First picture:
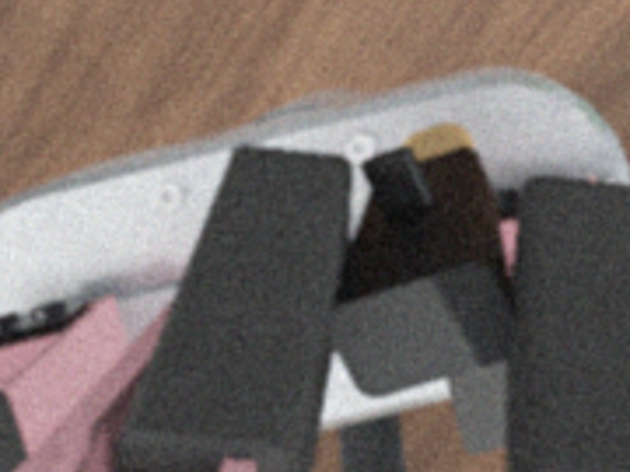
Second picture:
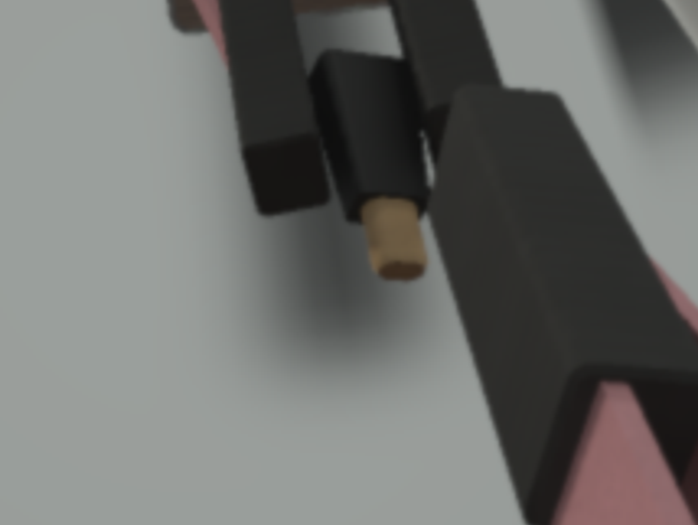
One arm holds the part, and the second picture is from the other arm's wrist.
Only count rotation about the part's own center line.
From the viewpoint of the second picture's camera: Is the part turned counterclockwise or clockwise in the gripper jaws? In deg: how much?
26.6° clockwise

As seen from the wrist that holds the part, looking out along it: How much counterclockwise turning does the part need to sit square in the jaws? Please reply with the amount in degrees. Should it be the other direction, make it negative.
-26.6

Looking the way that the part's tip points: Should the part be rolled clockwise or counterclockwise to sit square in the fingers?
Clockwise
